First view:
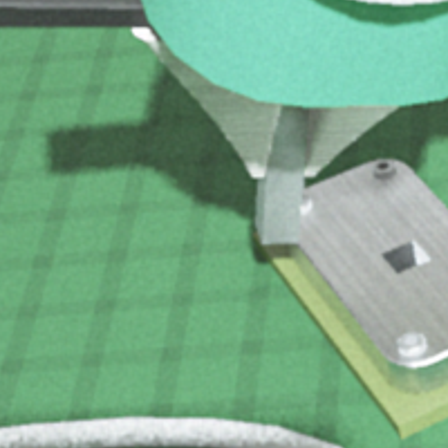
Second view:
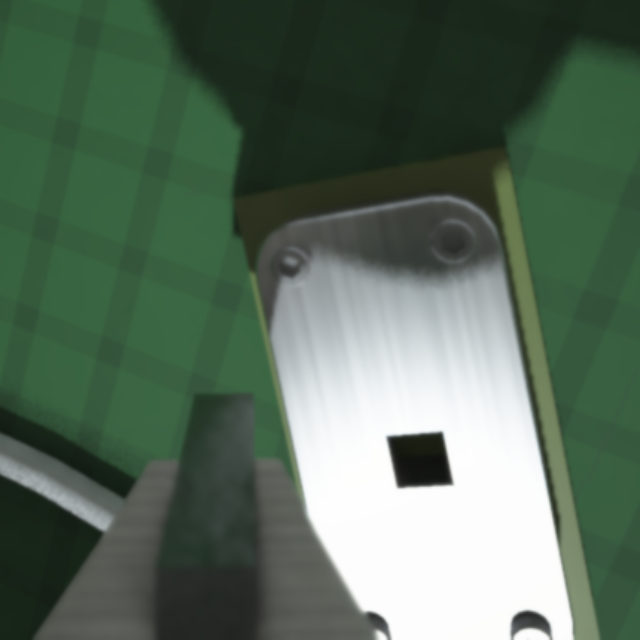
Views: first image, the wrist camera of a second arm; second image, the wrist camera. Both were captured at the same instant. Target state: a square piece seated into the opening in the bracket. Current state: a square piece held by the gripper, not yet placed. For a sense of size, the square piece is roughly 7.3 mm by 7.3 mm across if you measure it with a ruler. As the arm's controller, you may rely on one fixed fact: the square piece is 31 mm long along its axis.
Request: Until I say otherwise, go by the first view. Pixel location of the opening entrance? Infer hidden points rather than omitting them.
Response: (405, 256)
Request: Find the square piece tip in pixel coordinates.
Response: (277, 233)
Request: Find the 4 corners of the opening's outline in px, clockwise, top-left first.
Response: (380, 254), (413, 240), (430, 259), (397, 274)
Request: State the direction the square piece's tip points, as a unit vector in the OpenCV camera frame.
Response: [-0.16, 0.78, 0.60]
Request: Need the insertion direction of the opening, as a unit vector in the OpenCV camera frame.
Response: [0.08, 0.69, 0.72]
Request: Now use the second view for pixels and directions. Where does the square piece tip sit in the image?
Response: (224, 422)
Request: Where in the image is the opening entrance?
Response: (419, 460)
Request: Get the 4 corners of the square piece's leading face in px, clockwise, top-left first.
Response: (194, 393), (254, 393), (254, 450), (194, 451)
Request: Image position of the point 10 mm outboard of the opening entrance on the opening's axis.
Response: (419, 509)
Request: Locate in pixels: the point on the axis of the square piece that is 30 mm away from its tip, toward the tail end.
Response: (206, 606)
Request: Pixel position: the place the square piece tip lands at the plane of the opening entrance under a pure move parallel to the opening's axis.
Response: (244, 390)
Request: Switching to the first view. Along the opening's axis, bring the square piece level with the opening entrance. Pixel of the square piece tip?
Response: (285, 266)
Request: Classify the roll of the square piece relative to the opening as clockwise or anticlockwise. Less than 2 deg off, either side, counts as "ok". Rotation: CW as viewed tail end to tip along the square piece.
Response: clockwise
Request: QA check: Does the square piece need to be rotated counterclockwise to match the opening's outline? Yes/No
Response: Yes
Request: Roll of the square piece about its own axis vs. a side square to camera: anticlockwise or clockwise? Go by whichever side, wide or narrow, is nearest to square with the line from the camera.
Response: anticlockwise
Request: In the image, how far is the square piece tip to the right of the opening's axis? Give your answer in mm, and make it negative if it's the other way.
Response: -24
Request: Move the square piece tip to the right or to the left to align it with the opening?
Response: right
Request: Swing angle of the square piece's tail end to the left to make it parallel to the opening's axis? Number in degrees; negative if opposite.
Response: 15
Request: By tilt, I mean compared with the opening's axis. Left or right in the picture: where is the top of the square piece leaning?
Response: Right
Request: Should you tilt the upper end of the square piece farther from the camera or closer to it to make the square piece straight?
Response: closer
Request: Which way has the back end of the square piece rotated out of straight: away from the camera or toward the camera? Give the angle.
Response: Away from the camera, 5°
